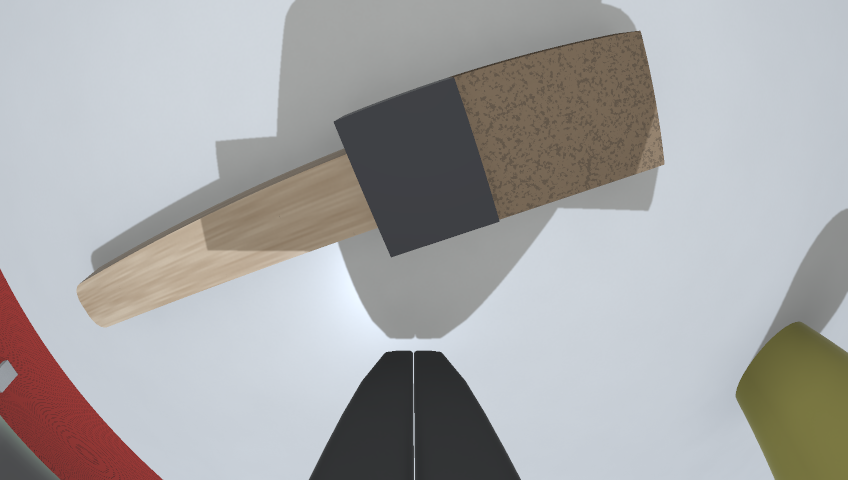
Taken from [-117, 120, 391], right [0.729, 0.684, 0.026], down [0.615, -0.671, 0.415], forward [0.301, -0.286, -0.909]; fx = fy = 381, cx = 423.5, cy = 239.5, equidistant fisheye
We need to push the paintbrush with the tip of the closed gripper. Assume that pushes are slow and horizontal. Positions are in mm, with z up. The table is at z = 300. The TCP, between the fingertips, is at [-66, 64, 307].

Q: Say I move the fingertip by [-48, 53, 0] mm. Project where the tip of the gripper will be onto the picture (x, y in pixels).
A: [415, 96]

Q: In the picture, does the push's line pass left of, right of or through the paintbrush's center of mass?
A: Right of it

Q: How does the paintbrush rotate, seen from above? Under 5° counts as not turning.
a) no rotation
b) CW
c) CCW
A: c
